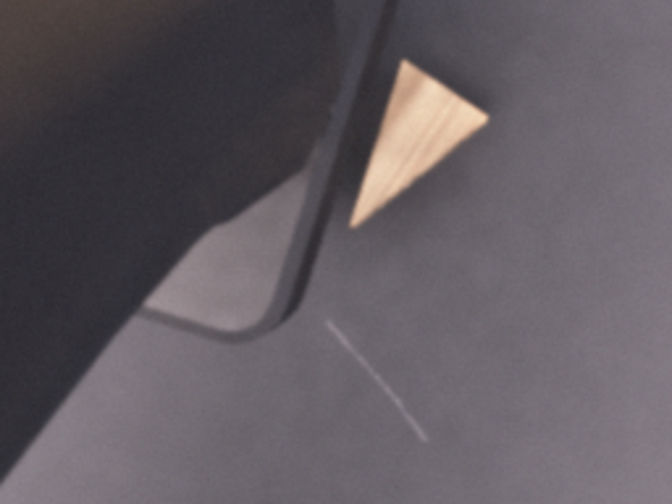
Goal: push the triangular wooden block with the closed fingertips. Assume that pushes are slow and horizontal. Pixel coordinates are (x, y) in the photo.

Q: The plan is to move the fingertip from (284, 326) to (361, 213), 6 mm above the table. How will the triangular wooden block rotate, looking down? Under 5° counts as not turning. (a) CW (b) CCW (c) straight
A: c
